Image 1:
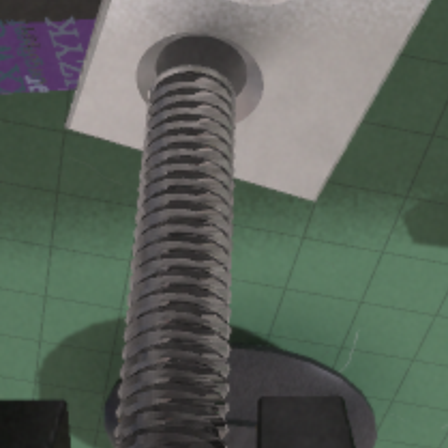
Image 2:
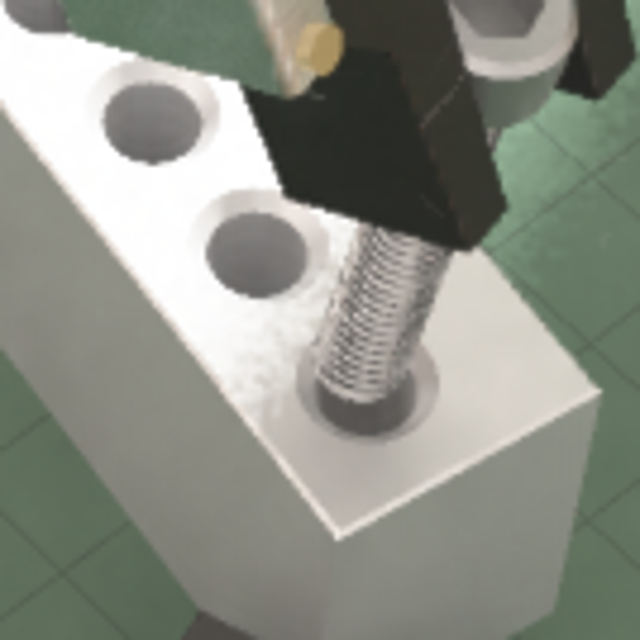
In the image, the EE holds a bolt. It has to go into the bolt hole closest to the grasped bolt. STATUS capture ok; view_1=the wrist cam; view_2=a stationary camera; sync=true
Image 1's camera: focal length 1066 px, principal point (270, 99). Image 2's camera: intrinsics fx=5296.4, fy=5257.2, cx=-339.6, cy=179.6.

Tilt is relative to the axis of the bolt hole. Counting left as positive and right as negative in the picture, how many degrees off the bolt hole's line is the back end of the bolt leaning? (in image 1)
-4°
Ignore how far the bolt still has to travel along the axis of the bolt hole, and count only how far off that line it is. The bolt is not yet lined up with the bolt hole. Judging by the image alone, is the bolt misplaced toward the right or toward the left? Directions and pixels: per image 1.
Toward the left
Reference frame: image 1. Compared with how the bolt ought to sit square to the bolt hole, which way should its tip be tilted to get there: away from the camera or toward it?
Away from the camera
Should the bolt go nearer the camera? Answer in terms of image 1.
No
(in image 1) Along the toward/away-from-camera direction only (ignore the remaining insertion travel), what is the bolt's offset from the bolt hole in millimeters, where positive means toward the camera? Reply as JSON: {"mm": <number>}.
{"mm": 1.0}
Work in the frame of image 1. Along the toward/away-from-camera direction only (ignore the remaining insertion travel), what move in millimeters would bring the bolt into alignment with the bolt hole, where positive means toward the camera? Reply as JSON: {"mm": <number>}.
{"mm": -1.0}
